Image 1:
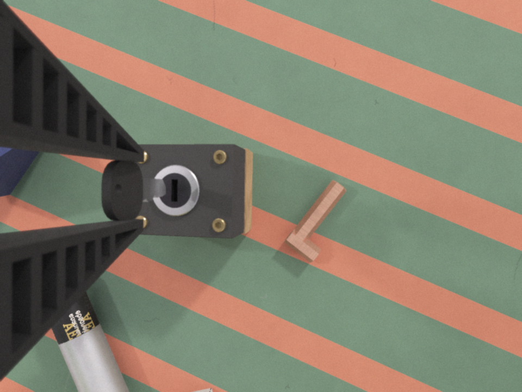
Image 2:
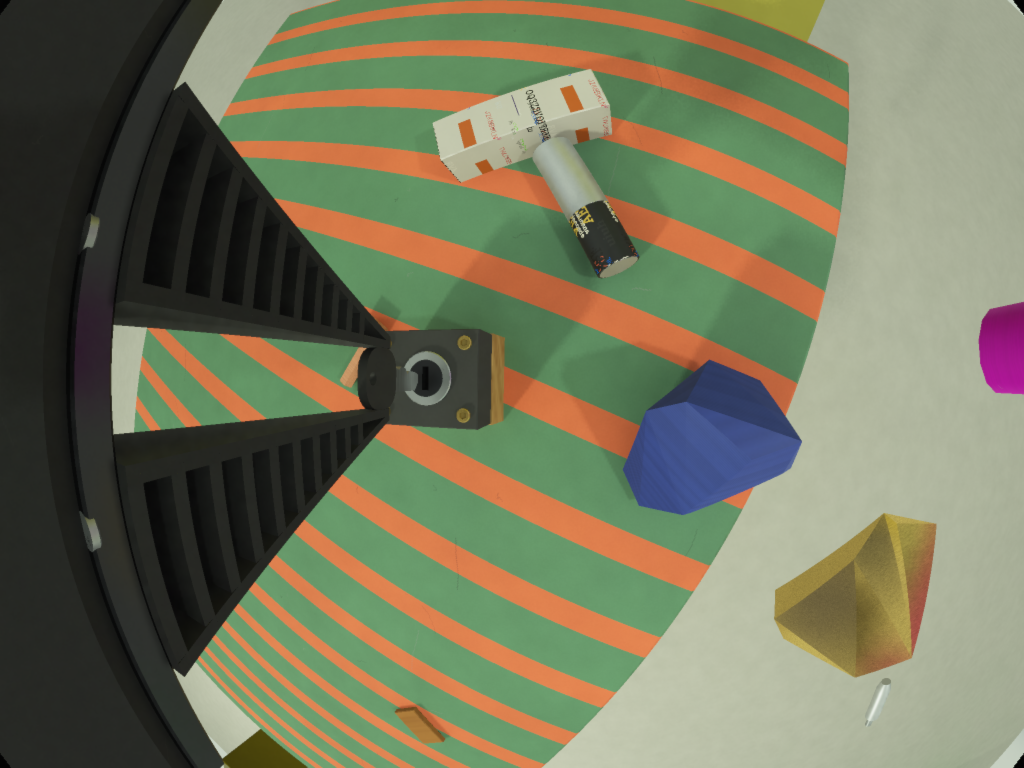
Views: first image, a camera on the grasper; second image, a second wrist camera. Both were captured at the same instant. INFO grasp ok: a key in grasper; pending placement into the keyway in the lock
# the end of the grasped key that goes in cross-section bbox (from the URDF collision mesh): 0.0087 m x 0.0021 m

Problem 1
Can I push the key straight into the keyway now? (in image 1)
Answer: Yes. It's lined up and straight, so guide it straight in.
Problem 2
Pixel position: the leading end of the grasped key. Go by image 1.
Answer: [163, 190]
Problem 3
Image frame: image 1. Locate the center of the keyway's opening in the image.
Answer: [174, 190]
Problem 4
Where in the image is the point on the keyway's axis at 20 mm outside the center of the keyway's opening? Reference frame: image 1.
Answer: [151, 190]
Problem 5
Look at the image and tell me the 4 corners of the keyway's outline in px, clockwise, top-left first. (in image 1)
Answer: [171, 179], [177, 179], [177, 201], [171, 201]
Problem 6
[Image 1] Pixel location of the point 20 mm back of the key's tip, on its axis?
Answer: [137, 190]
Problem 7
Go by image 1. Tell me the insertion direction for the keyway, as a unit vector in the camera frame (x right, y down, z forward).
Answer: [0.18, -0.02, 0.98]
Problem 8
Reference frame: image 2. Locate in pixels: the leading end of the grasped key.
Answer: [415, 378]
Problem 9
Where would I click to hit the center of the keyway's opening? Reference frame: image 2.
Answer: [425, 378]
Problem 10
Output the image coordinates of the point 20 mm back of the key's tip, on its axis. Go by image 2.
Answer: [390, 378]
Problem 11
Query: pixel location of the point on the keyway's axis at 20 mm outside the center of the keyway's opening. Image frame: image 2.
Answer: [403, 378]
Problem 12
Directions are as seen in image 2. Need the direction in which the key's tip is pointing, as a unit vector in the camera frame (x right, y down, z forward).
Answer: [0.18, -0.02, 0.98]
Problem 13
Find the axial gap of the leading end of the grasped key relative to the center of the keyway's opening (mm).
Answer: 10.0
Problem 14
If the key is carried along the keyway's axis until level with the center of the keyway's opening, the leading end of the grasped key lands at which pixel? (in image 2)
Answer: [426, 378]
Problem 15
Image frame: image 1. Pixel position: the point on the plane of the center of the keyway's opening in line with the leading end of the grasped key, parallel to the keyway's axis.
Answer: [173, 190]
